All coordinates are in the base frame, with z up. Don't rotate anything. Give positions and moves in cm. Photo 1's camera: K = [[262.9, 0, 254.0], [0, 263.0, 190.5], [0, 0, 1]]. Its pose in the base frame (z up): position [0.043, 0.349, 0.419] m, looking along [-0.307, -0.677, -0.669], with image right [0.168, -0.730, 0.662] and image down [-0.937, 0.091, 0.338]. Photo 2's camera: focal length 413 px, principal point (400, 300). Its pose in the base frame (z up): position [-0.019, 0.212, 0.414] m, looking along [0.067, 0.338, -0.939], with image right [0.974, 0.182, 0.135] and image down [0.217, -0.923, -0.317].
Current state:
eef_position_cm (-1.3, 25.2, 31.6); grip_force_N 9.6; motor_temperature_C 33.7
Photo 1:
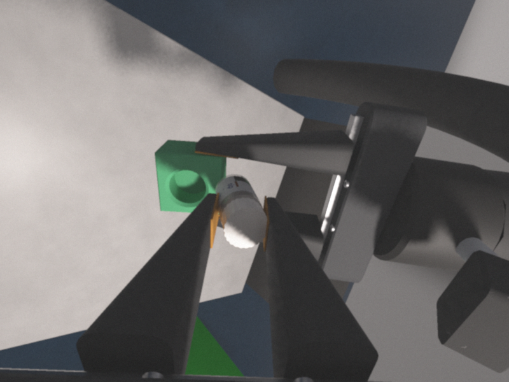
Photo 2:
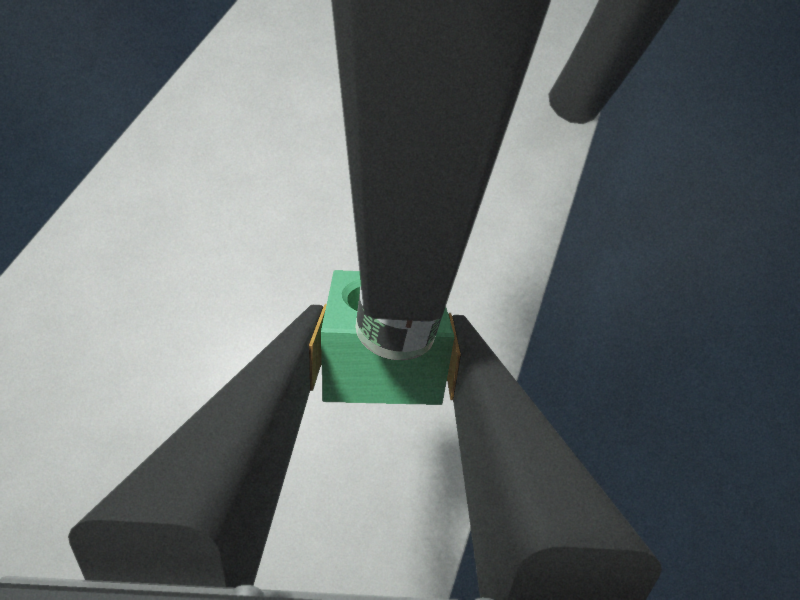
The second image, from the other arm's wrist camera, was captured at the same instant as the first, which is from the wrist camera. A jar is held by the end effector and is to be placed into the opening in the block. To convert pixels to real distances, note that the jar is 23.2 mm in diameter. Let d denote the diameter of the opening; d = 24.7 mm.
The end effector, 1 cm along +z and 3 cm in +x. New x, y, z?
(1.7, 25.2, 32.6)

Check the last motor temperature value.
33.7 C

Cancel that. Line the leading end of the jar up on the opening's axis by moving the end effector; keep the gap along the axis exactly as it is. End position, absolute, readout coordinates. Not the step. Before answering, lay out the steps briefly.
Now at (-1.3, 25.2, 31.6)
Move by (-0.6, 2.2, -2.0)
x: -1.3 - 0.6 = -1.9
y: 25.2 + 2.2 = 27.4
z: 31.6 - 2.0 = 29.6
Answer: (-1.9, 27.4, 29.6)
